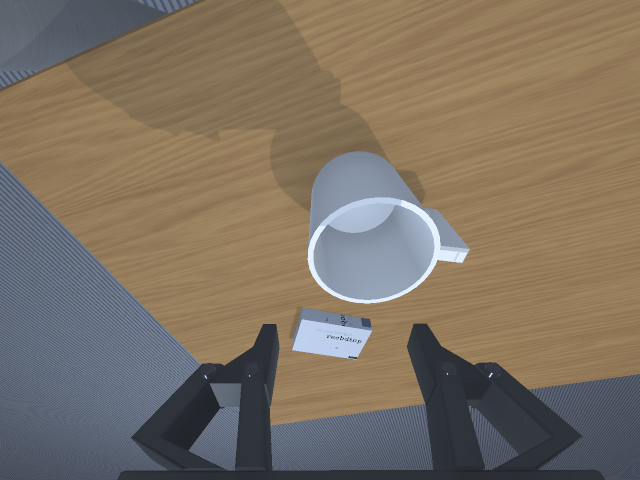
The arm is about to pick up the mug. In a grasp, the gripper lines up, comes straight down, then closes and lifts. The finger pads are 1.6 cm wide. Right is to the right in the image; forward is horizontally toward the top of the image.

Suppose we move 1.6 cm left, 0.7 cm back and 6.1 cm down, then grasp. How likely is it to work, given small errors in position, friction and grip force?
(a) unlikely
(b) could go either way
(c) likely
b
